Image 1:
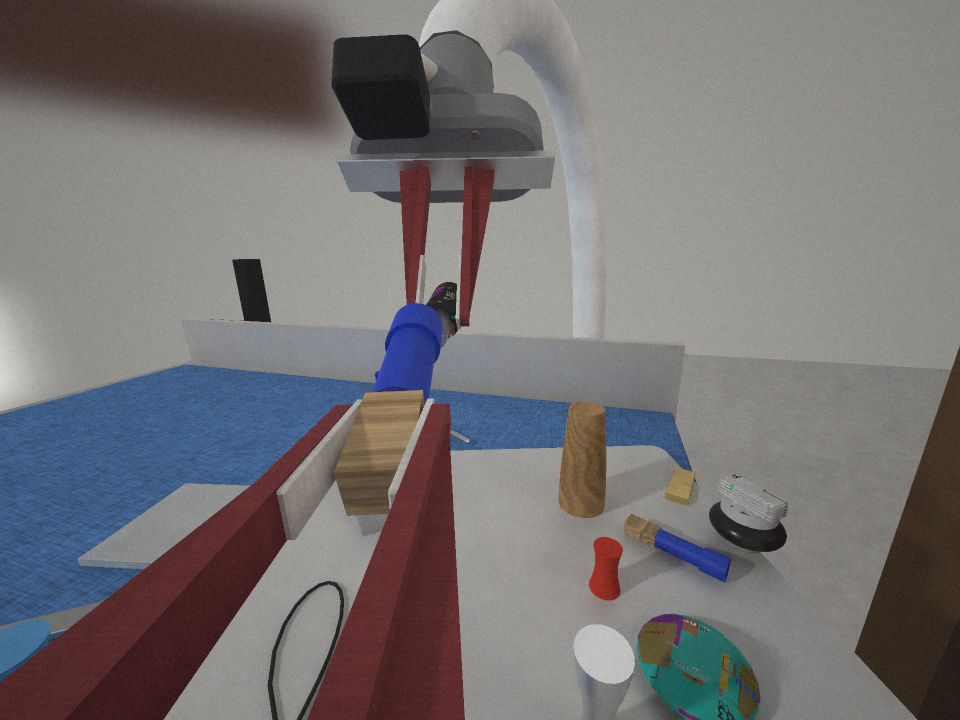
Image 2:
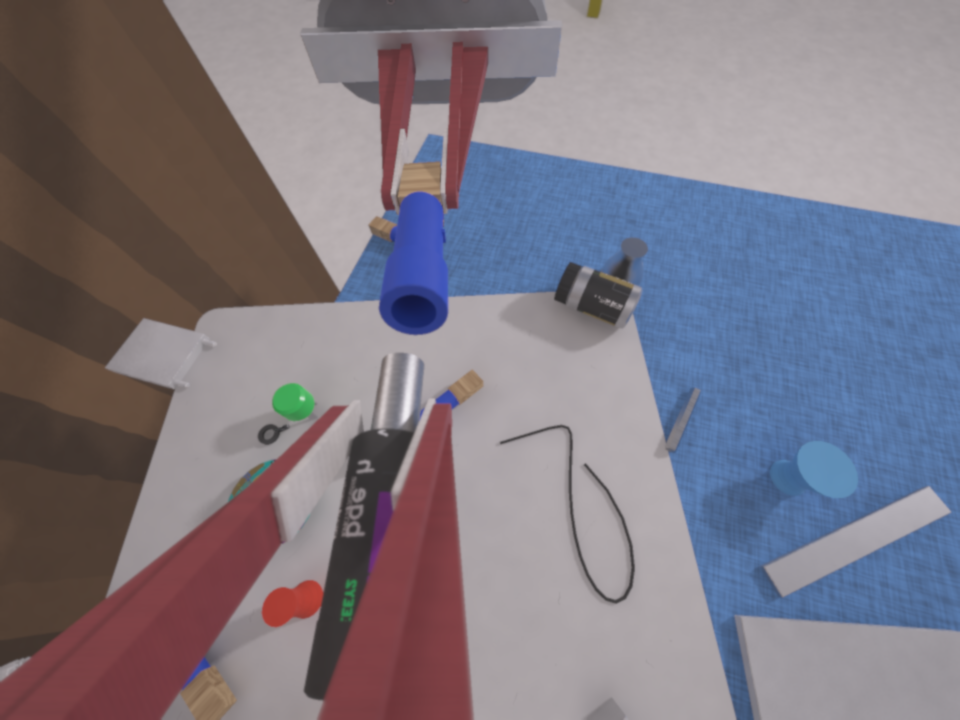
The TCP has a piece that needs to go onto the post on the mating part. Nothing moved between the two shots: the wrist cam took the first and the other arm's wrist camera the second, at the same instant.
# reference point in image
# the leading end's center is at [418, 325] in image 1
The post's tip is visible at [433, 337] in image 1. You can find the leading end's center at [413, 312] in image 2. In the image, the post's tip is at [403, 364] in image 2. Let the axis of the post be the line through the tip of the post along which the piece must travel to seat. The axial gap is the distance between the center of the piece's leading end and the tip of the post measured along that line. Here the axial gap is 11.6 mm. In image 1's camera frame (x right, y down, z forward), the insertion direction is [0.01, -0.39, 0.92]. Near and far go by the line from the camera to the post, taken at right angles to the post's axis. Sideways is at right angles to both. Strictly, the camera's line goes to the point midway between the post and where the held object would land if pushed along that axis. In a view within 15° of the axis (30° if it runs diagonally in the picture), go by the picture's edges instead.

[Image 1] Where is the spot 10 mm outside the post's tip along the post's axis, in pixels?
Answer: [429, 345]
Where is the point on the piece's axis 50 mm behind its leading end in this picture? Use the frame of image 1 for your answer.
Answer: [399, 401]
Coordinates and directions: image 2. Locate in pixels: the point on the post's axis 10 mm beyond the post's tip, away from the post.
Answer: [406, 335]
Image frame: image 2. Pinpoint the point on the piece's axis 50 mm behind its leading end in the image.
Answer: [421, 218]
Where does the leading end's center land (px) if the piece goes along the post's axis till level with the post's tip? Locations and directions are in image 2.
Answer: [409, 346]
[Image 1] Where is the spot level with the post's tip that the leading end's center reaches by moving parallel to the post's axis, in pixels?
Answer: [423, 317]
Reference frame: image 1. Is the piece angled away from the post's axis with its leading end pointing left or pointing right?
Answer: Left
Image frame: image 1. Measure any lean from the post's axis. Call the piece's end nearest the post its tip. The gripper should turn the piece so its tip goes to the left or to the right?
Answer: So the tip goes to the right.
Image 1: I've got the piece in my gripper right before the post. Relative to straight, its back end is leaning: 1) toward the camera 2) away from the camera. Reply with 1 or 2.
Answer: 2
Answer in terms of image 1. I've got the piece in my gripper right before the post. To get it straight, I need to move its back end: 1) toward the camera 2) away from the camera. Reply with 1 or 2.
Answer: 1
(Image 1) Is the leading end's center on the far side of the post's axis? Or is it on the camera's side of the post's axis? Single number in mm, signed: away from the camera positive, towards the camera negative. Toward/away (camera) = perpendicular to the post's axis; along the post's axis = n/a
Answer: -6
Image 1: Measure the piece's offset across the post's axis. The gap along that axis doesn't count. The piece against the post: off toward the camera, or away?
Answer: toward the camera
